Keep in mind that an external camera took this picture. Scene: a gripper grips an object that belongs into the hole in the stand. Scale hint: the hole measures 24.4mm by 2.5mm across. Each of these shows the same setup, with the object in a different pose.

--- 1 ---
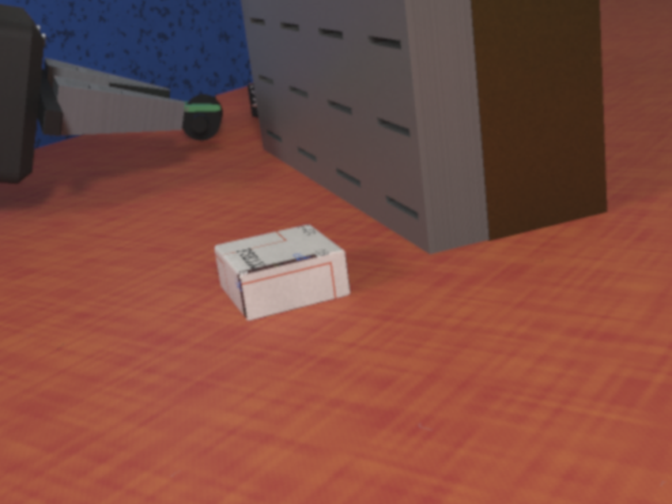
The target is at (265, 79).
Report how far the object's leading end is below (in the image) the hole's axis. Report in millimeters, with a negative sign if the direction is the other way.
7.7
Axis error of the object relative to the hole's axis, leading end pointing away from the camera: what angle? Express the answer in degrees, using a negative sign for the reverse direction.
1
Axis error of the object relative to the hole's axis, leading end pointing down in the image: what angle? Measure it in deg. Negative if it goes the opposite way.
8

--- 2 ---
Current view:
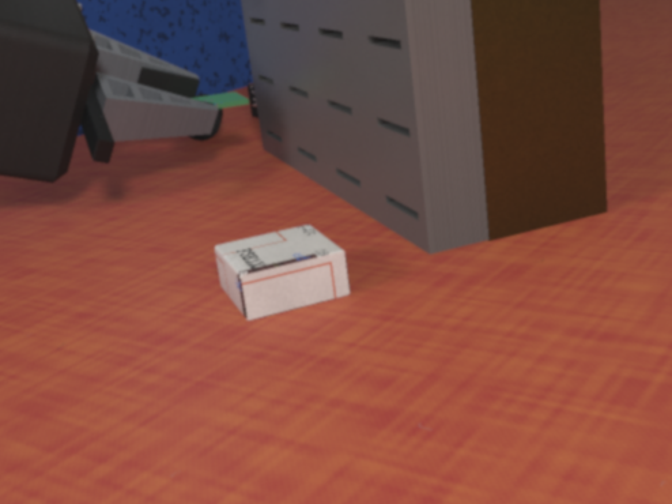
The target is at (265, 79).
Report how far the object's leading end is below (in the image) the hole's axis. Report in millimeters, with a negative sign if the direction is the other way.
5.7
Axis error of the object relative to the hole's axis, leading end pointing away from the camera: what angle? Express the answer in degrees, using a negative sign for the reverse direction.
0
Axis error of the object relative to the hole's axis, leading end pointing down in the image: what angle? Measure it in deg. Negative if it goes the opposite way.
1

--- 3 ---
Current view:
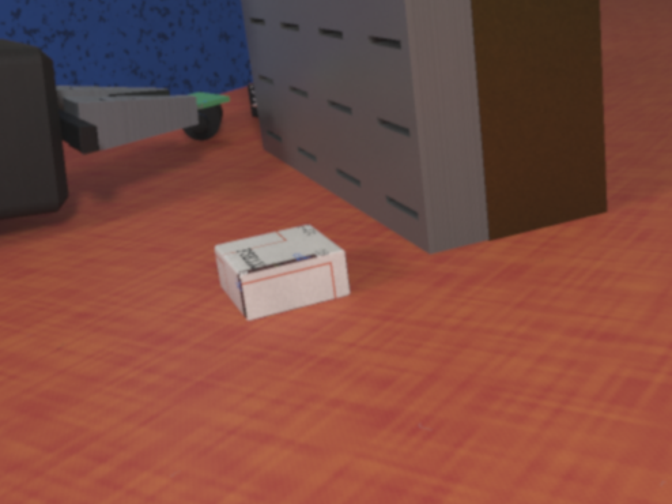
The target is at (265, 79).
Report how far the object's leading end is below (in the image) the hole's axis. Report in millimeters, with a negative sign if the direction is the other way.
3.4
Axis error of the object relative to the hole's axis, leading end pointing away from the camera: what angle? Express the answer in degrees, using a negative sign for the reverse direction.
19
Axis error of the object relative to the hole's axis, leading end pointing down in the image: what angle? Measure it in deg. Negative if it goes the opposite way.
-4

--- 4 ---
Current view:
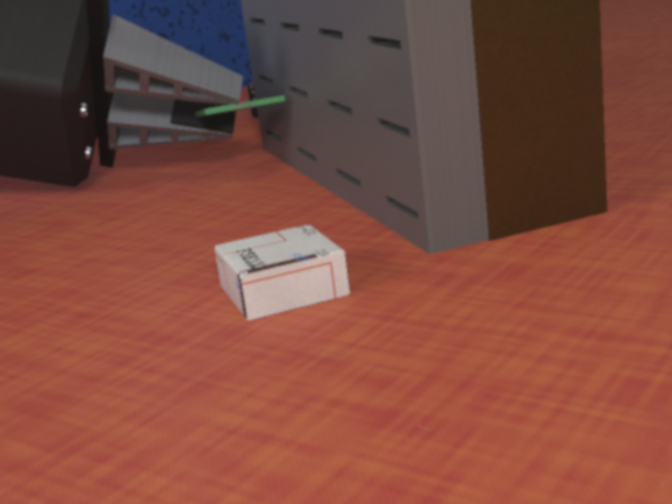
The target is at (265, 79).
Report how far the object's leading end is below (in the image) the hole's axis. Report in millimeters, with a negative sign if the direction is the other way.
9.1
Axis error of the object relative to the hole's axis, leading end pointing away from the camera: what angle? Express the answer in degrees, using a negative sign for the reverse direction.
0
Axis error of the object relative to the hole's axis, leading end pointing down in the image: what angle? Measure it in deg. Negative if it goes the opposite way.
0

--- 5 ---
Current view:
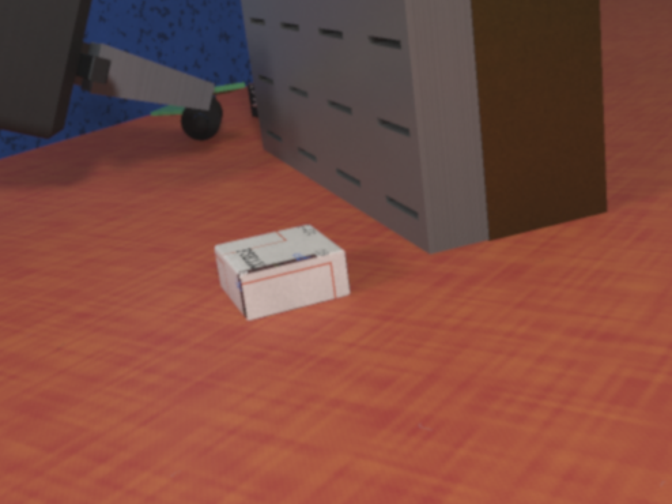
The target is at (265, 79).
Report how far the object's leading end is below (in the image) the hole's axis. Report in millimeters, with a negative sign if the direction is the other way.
1.3
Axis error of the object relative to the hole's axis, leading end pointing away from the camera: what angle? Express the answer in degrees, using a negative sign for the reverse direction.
4
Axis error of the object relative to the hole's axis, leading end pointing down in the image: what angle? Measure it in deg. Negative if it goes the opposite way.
0

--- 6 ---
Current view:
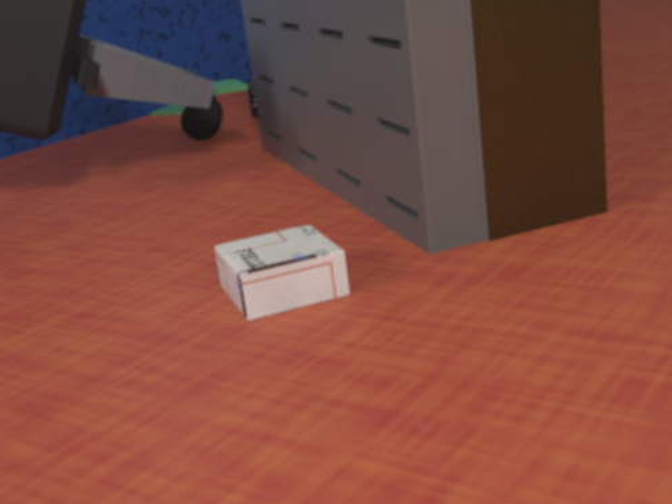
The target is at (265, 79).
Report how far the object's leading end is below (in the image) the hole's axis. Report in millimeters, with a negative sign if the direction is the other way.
0.0
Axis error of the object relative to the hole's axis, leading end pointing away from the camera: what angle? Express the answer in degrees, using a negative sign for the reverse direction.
0
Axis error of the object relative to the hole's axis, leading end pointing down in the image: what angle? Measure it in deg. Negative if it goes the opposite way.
0

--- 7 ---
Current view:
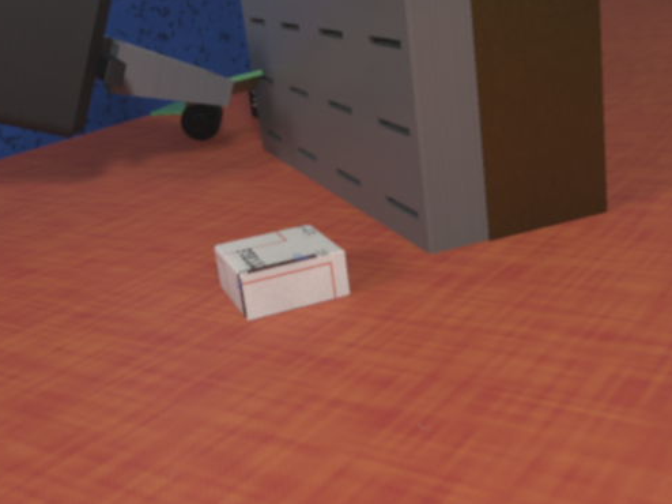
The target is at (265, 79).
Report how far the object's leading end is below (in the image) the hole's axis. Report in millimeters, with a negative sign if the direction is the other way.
-0.7
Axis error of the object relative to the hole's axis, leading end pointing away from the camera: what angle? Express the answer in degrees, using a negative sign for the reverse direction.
-2
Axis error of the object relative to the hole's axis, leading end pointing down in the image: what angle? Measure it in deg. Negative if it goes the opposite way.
-5

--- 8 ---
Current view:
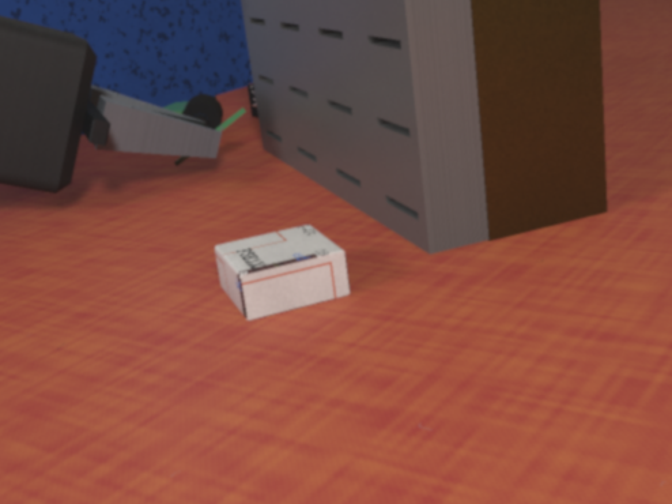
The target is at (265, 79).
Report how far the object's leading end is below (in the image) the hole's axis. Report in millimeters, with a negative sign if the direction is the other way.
13.1
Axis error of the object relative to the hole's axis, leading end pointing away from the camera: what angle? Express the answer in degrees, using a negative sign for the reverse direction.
14
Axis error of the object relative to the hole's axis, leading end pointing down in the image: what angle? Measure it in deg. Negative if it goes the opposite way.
-26
